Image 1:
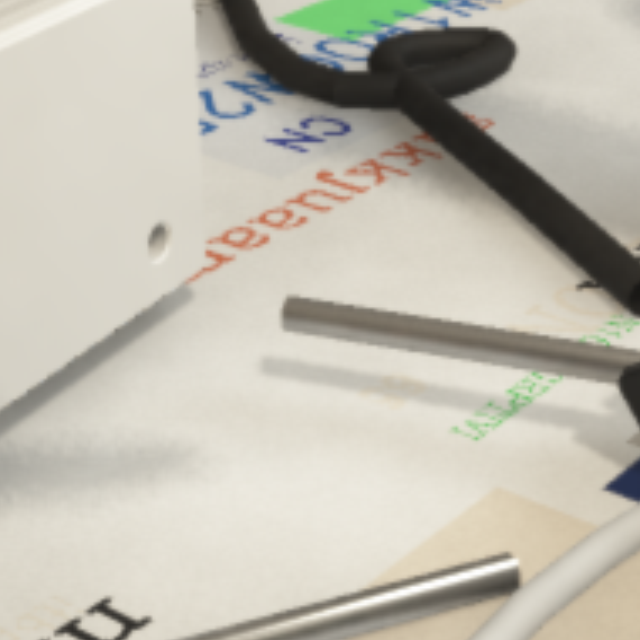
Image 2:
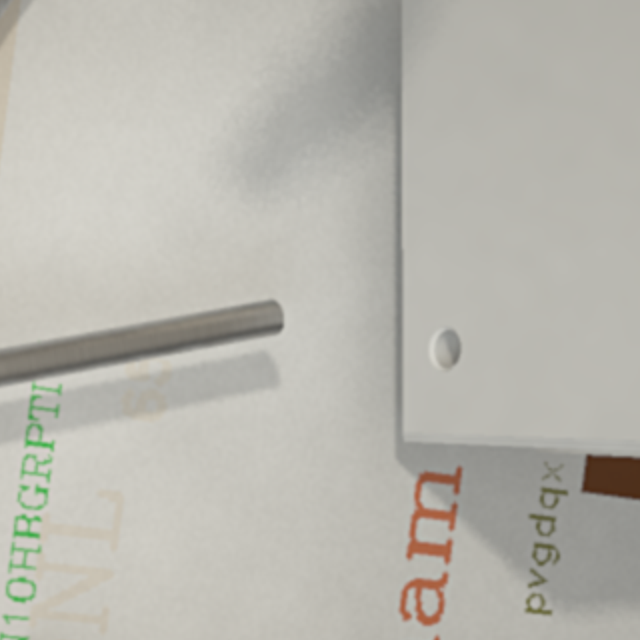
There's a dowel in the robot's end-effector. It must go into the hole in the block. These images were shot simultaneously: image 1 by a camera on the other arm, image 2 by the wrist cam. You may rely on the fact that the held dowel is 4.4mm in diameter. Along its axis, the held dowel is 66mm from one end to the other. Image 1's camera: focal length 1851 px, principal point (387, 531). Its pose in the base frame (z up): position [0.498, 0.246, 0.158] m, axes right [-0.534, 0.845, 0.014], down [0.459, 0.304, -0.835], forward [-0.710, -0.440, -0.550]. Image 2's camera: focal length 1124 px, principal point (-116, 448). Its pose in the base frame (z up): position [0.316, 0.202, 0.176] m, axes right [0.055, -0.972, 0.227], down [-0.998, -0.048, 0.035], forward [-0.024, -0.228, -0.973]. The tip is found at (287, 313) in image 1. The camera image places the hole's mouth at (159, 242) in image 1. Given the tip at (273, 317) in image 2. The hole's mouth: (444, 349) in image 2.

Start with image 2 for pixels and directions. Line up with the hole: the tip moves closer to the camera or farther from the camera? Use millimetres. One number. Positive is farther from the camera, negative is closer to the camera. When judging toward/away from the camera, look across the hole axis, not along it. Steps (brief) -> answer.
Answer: Image 2: tip at (273, 317), hole at (444, 349)
Image 1: tip at (287, 313), hole at (159, 242)
Let g be the gap along the axis, d the offset away from image 2's camera, and s the offset downward in image 2
s ≈ -4.0 mm
In image 2 it looks 18.4 mm out along the axis: 0.77 g + 0.64 d + 0.01 s = 18.4
In image 1 it looks 4.6 mm across the axis (down is positive): 0.9 d - 0.43 s = 4.6
Solving: g = 21.3 mm, d = 3.2 mm
Answer: -3.2
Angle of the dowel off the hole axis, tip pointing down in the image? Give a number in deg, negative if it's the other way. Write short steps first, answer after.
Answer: Tip at (273, 317)
30 mm back along its center line: (41, 360)
If it were straight, that would be at (36, 317)
The difference has a component of 42.5 px down in the image
At about 8.86 px/mm, that's 42.5 / 8.86 = 4.8 mm
Its back end leans asin(4.8 / 30) = 9° that way, so its tip points up in the image
Answer: -9
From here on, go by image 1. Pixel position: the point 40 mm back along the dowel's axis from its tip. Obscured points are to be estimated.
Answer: (605, 364)
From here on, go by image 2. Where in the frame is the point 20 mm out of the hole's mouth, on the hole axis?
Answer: (297, 350)
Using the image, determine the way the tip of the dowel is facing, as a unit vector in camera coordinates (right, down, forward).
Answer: [0.96, -0.19, 0.23]
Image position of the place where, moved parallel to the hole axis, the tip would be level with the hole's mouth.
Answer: (427, 316)
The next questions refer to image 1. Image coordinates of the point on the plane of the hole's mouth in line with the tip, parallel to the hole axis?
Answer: (142, 275)
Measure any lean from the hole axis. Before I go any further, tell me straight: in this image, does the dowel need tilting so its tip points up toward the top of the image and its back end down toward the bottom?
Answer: Yes
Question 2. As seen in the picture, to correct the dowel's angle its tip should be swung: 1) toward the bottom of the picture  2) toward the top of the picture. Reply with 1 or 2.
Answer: 2
